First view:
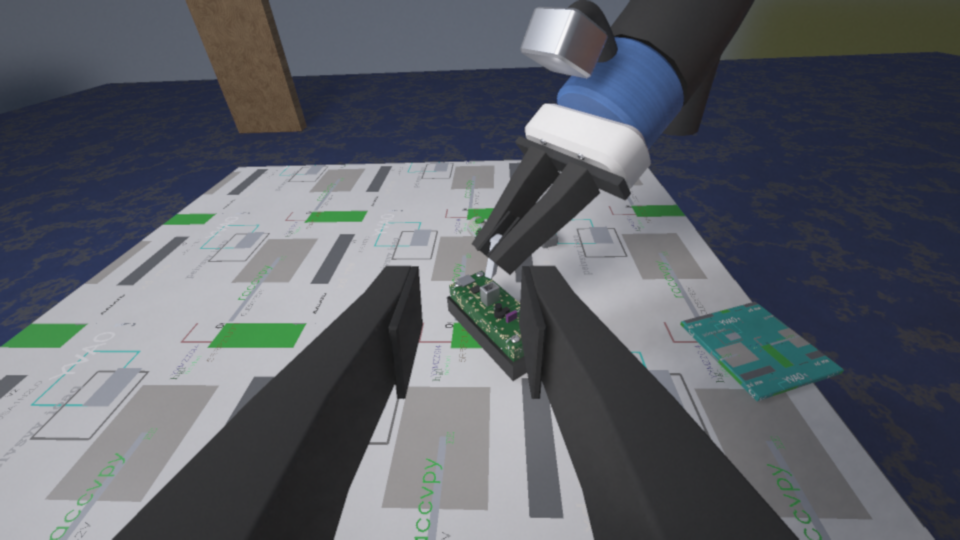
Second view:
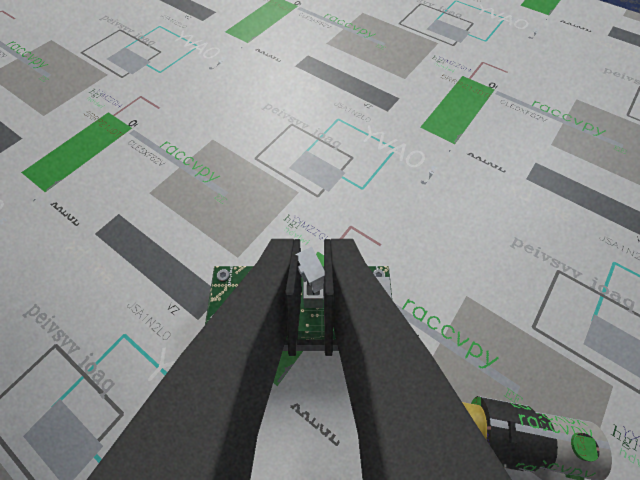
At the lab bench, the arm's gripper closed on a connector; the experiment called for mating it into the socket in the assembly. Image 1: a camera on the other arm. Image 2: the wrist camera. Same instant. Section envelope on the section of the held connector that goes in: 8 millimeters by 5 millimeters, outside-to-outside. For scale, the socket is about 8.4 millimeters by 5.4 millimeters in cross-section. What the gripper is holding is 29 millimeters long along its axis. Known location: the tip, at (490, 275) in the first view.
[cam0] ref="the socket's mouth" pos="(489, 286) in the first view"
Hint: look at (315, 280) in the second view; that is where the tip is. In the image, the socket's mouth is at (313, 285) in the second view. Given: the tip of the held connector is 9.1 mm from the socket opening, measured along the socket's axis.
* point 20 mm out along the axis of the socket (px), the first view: (489, 264)
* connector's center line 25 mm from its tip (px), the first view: (496, 243)
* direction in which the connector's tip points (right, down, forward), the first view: [-0.14, 0.84, 0.52]
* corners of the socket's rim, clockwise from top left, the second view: (306, 275), (320, 275), (320, 295), (306, 295)
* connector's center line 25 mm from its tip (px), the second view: (311, 267)
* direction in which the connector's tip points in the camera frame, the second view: [0.03, 0.28, 0.96]
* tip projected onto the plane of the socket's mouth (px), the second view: (315, 289)
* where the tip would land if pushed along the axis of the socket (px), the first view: (491, 285)
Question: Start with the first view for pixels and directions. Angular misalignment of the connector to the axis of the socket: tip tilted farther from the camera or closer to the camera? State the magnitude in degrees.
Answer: closer, 5 degrees
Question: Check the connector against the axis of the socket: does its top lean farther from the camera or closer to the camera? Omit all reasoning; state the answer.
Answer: farther
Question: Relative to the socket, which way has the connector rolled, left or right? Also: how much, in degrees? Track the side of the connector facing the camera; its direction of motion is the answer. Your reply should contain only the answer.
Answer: right, 26 degrees
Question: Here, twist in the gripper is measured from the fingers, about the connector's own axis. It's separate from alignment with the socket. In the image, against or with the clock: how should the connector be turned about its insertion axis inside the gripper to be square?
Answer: with the clock
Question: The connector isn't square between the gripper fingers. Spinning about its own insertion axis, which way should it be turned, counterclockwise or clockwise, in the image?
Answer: clockwise
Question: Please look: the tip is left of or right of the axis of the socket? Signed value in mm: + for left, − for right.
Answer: -0.9
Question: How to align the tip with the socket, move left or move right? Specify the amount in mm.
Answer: left, 0.9 mm
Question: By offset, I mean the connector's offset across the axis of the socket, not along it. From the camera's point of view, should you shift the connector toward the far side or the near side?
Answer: The near side
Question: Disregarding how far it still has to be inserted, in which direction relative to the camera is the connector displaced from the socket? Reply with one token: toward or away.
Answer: away
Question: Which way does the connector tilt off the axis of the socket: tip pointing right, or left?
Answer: left
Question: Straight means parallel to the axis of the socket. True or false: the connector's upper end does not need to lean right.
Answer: true
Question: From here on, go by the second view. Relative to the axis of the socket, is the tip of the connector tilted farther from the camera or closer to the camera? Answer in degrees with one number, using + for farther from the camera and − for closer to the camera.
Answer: 11
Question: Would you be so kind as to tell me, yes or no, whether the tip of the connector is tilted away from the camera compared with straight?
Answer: Yes
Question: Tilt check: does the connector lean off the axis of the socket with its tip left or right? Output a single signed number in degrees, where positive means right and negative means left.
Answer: 2
